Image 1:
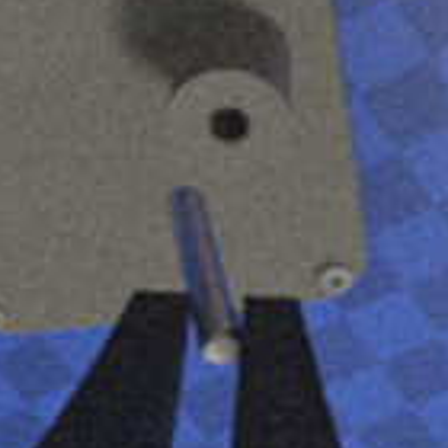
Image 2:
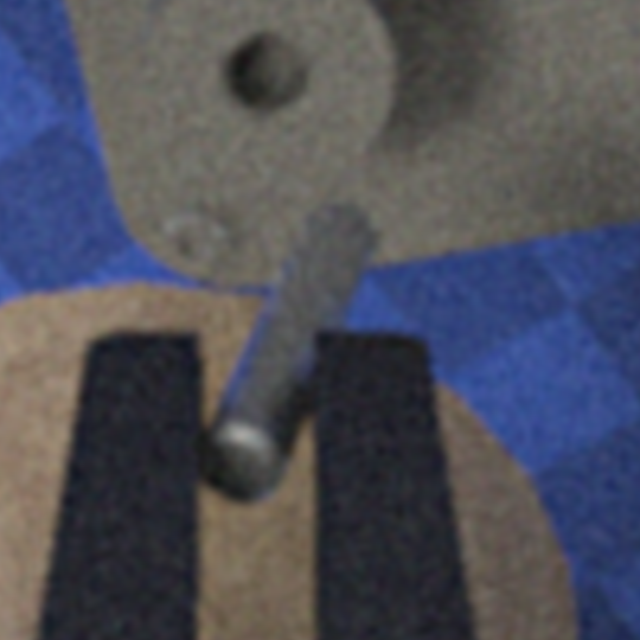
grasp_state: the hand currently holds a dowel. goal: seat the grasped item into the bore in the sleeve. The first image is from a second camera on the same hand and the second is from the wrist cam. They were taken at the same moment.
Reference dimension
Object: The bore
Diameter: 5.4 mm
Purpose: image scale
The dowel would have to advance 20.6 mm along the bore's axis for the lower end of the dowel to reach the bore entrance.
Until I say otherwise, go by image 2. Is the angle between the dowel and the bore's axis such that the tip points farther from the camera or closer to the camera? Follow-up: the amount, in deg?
0°
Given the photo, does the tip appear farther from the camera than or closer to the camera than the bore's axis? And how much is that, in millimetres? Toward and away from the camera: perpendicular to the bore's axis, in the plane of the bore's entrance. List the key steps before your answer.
Image 2: tip at [339, 232], bore at [267, 77]
Image 1: tip at [185, 199], bore at [228, 125]
Let g be the gap along the axis, d the offset away from image 2's camera, and s the offset to the right in image 2
s ≈ 4.3 mm
In image 2 it looks 9.1 mm out along the axis: 0.38 g + 0.92 d - 0.03 s = 9.1
In image 1 it looks 9.2 mm out along the axis: 0.5 g - 0.86 d + 0.07 s = 9.2
Solving: g = 20.5 mm, d = 1.6 mm
Final answer: 1.6 mm farther
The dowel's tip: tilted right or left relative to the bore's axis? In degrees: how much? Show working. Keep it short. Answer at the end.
Tip at [339, 232]
20 mm back along its center line: [270, 393]
If it were straight, that would be at [348, 398]
The difference has a component of 77.2 px left
At about 19.01 px/mm, that's 77.2 / 19.01 = 4.1 mm
Its back end leans asin(4.1 / 20) = 12° that way, so its tip points right
Final answer: 12° right
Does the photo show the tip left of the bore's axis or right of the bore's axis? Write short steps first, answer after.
Tip at [339, 232], bore at [267, 77]
Gap along the axis ≈ 20.6 mm
Pushed straight in, it lands at [333, 96]
Its miss has a component of 64.7 px right
Scale that way ≈ 15.18 px/mm
Offset = 64.7 / 15.18 = 4.3 mm
Final answer: Right
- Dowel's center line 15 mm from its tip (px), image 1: [203, 273]
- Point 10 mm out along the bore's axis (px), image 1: [224, 164]
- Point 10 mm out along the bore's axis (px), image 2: [267, 138]
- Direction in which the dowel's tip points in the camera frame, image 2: [0.21, -0.47, 0.86]
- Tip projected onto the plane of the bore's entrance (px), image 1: [196, 115]
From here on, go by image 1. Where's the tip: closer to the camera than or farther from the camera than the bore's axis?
Closer
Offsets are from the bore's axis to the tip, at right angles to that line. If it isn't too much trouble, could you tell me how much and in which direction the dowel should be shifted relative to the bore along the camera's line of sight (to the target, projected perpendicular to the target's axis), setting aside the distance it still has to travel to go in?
1.1 mm away from the camera
